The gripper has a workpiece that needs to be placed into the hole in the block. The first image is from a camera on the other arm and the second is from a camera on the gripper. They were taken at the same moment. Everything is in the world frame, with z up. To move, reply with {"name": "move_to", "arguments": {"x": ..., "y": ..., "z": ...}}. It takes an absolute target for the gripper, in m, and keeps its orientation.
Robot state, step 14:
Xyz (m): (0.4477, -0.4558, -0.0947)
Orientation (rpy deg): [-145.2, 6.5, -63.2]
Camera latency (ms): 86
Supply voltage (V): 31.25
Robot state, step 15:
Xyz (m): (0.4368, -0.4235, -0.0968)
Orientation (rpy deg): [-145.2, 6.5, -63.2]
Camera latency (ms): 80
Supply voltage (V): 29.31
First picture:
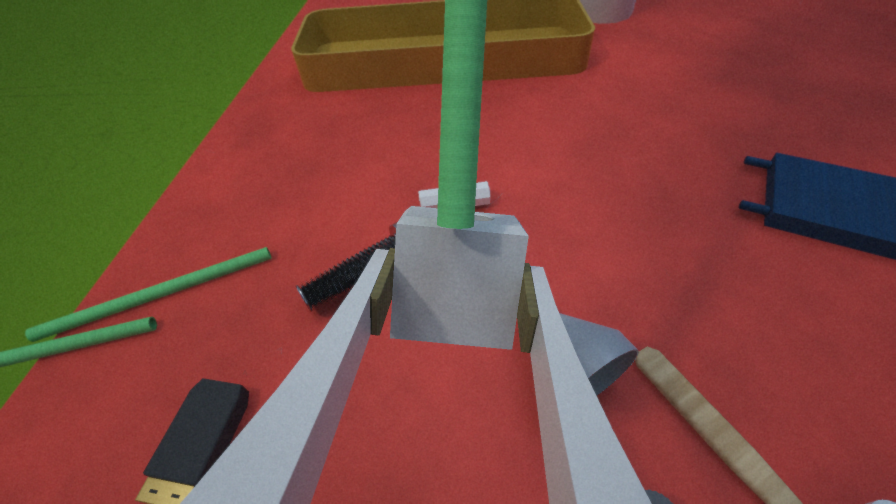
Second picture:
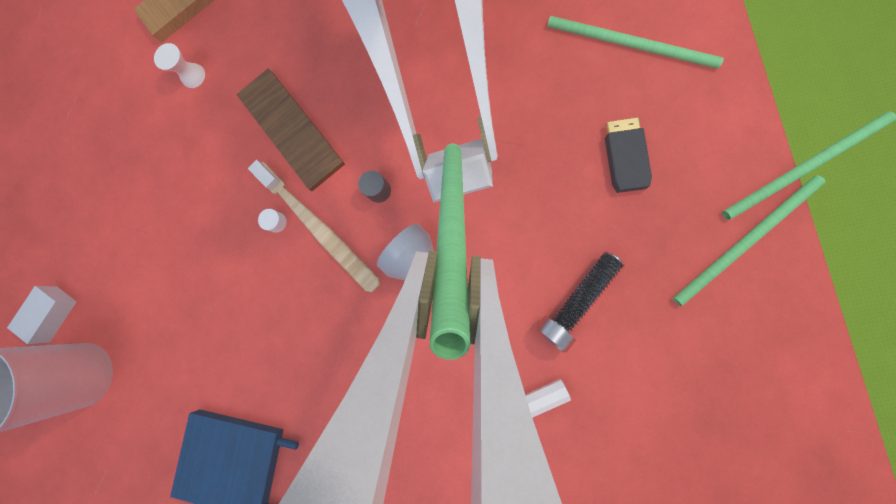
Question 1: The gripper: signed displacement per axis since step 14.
(-0.0109, 0.0323, -0.0021)
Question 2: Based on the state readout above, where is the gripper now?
(0.4368, -0.4235, -0.0968)
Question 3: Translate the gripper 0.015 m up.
{"name": "move_to", "arguments": {"x": 0.4368, "y": -0.4235, "z": -0.0818}}
